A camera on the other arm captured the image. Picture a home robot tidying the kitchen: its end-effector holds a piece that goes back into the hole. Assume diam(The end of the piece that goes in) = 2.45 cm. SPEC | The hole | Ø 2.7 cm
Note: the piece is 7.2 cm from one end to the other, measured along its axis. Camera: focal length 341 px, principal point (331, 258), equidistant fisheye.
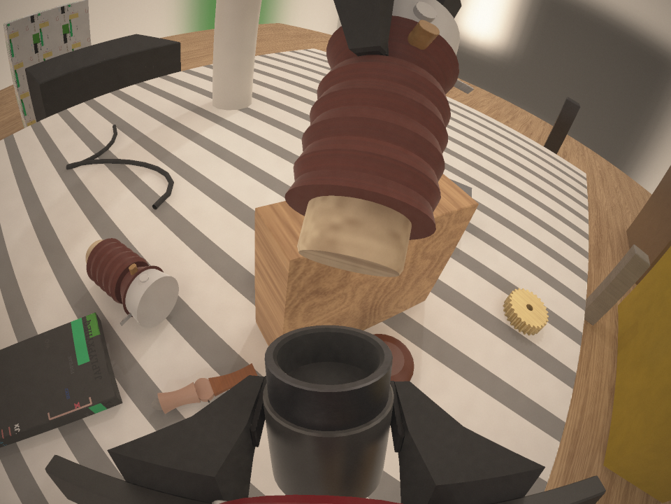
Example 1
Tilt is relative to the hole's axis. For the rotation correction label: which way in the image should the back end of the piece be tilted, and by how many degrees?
Left, 12°
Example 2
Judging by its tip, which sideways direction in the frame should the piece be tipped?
Right
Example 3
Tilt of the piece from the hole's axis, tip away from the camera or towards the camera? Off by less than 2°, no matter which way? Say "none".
Towards
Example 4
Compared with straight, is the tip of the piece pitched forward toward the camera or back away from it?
The tip is pitched forward toward the camera.
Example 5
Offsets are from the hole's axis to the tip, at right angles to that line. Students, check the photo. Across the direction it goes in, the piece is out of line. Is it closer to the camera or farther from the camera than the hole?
Closer
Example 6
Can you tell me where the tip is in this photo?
(348, 264)
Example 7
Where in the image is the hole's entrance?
(328, 352)
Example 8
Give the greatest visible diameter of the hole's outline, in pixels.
104 px
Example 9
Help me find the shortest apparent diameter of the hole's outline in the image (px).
53 px
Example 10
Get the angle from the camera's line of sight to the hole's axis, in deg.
59°
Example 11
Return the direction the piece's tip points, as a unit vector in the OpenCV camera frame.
[-0.23, 0.96, -0.15]
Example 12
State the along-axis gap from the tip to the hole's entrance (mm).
24.6 mm
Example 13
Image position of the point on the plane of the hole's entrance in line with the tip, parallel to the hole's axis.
(345, 358)
